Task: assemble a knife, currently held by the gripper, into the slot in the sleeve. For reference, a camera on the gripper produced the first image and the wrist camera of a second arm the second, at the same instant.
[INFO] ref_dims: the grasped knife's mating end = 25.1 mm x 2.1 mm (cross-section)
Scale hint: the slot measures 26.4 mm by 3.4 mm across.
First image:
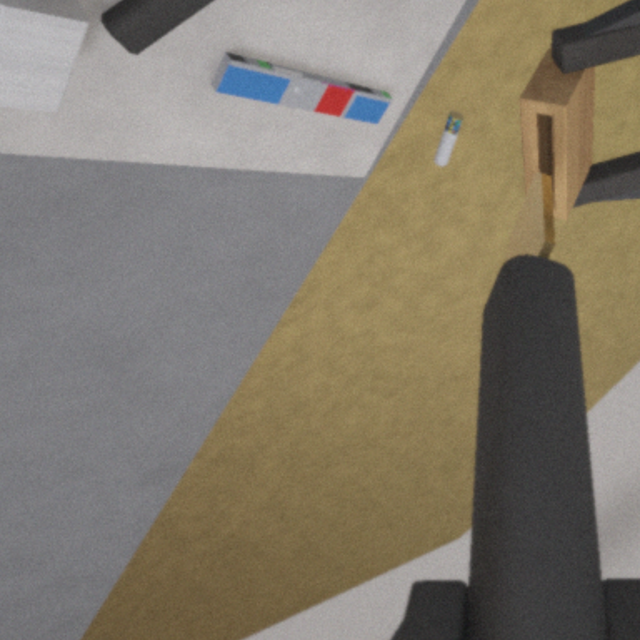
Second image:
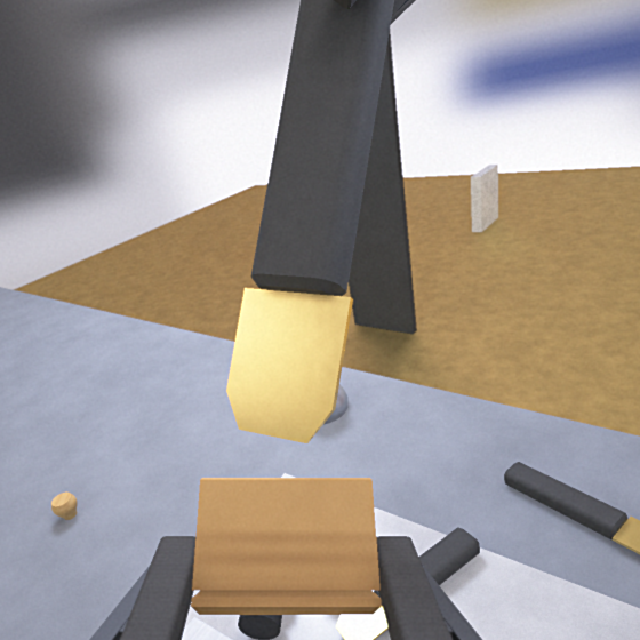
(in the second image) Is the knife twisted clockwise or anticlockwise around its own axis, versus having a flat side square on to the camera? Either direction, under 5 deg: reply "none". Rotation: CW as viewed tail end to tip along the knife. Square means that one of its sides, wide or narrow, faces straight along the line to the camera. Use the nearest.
clockwise
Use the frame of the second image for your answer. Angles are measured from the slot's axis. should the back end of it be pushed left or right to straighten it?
left
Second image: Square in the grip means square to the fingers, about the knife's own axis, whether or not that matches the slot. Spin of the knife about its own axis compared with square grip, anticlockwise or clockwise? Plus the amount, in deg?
clockwise, 20.1 deg
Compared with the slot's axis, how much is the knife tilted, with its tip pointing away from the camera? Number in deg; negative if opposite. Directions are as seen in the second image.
20.6
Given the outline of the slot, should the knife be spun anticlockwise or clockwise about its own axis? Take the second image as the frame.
anticlockwise
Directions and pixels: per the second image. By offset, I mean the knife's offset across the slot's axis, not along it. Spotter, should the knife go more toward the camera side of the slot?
Yes
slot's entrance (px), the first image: (544, 164)
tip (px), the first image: (526, 201)
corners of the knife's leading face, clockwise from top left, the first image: (535, 171), (540, 173), (517, 229), (512, 228)
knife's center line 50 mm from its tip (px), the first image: (528, 359)
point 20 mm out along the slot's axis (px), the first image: (514, 223)
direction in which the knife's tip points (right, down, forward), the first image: [0.00, -0.67, 0.75]
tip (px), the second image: (272, 436)
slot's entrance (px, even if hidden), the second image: (286, 482)
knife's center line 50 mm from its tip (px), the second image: (310, 214)
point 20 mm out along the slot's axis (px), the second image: (286, 391)
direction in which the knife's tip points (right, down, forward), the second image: [-0.17, 0.98, -0.08]
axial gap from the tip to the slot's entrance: 10 mm
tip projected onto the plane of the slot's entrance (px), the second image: (272, 483)
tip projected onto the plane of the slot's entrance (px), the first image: (540, 173)
